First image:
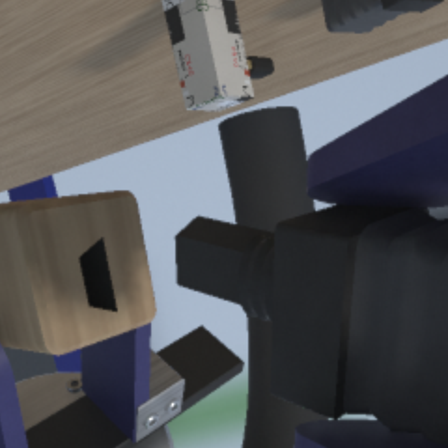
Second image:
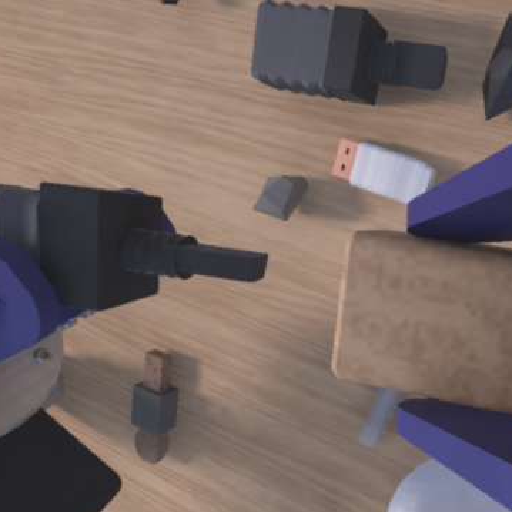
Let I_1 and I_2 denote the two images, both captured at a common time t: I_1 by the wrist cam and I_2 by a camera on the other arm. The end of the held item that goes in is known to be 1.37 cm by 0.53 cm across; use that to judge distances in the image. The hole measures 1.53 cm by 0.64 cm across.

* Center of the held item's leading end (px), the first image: (186, 256)
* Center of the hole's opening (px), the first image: (97, 278)
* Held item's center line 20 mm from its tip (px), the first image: (278, 282)
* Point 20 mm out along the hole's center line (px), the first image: (167, 280)
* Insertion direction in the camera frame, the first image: [-0.79, -0.08, 0.61]
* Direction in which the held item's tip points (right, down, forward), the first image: [-0.80, -0.27, 0.53]
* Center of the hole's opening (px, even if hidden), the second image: (355, 300)
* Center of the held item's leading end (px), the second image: (260, 268)
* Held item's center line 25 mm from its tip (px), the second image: (144, 251)
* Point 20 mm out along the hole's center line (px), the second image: (263, 284)
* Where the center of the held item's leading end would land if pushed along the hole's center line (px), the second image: (361, 285)
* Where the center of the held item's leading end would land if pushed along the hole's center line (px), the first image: (104, 257)
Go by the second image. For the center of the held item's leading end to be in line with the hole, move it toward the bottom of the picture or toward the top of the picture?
Down
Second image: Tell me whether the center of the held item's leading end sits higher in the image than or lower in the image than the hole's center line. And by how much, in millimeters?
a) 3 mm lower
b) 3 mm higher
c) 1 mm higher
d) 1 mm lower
b
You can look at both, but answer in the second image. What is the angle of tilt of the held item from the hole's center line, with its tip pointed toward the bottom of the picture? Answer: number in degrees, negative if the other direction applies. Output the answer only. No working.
-2
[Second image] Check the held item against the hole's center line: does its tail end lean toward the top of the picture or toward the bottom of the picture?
Down
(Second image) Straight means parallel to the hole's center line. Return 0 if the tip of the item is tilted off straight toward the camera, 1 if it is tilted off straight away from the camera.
1
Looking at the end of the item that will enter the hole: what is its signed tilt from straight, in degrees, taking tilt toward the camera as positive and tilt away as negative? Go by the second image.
-12°
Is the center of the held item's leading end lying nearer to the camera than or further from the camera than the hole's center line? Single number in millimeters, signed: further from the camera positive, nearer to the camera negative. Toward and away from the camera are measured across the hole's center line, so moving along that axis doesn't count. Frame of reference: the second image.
3
